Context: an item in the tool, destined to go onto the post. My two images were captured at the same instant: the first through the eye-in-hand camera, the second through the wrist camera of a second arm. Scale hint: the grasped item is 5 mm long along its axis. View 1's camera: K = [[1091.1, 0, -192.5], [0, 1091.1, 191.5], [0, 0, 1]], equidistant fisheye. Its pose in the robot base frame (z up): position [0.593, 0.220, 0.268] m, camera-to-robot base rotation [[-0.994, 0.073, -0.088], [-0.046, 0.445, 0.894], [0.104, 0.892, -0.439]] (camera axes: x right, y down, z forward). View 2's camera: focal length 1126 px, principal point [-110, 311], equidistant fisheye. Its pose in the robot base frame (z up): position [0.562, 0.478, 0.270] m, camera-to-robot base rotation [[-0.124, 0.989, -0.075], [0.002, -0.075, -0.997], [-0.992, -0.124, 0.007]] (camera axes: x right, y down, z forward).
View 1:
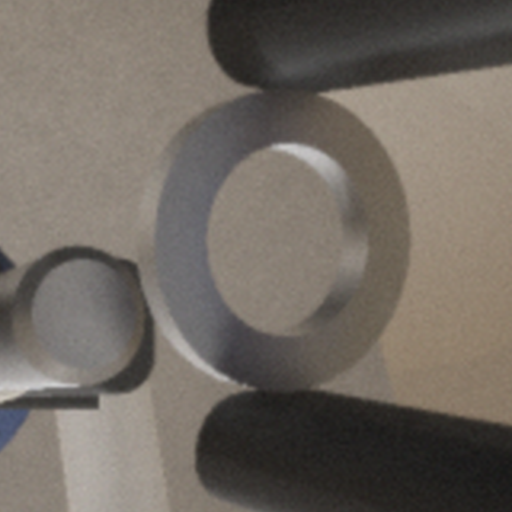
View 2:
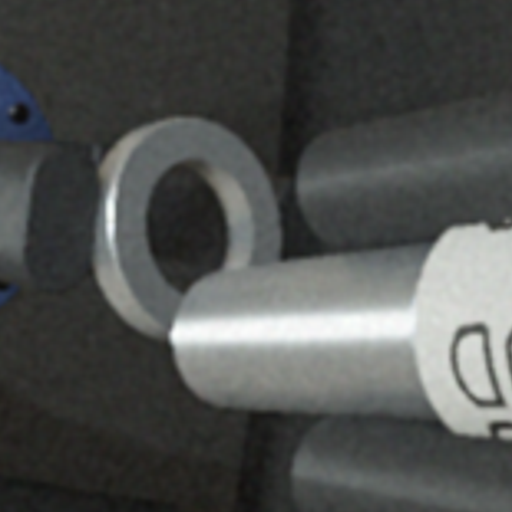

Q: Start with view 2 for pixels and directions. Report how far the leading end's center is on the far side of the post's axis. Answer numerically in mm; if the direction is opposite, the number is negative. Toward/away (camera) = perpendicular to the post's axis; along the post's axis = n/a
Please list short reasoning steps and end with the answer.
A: View 2: leading end at [201, 228], post at [224, 339]
View 1: leading end at [267, 240], post at [84, 314]
Let g be the gap along the axis, d the offset away from view 2's camera, and s the offset downward in view 2
s ≈ -15.2 mm
In view 2 it looks 2.7 mm out along the axis: 0.54 g - 0.84 d - 0.08 s = 2.7
In view 1 it looks -2.9 mm across the axis (down is positive): -0.93 d - 0.37 s = -2.9
Solving: g = 17.0 mm, d = 9.2 mm
=> +9.2
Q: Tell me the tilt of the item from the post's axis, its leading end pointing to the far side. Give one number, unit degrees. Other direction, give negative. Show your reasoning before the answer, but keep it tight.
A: Leading end at [201, 228]
10 mm back along its center line: [158, 234]
If it were straight, that would be at [167, 235]
The difference has a component of 8.3 px to the near side
At about 5.66 px/mm, that's 8.3 / 5.66 = 1.5 mm
Its back end leans asin(1.5 / 10) = 9° that way, so its leading end points to the far side
=> +9
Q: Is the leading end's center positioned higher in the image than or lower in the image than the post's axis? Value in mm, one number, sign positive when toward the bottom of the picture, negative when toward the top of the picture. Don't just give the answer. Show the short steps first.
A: Leading end at [201, 228], post at [224, 339]
Gap along the axis ≈ 17.0 mm
Pushed straight on, it lands at [268, 215]
Its miss has a component of 117.7 px toward the top of the picture
Scale that way ≈ 7.75 px/mm
Offset = 117.7 / 7.75 = 15.2 mm
=> -15.2
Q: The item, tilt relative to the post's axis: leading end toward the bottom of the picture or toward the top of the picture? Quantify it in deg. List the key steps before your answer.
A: Leading end at [201, 228]
10 mm back along its center line: [158, 234]
If it were straight, that would be at [167, 235]
The difference has a component of 2.2 px toward the top of the picture
At about 6.57 px/mm, that's 2.2 / 6.57 = 0.3 mm
Its back end leans asin(0.3 / 10) = 2° that way, so its leading end points toward the bottom of the picture
=> 2 degrees down
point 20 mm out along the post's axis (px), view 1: [145, 298]
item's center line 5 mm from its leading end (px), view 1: [289, 240]
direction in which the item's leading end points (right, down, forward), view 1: [-0.08, 0.04, 1.00]
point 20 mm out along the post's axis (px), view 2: [149, 341]
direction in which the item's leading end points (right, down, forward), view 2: [0.41, -0.02, -0.91]
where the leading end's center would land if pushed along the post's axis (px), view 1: [205, 259]
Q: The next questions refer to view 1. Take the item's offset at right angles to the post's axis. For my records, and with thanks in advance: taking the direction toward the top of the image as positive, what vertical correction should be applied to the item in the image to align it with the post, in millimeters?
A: -2.4 mm
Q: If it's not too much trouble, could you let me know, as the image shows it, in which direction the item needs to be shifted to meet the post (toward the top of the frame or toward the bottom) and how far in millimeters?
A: Toward the bottom of the frame, 2.4 mm
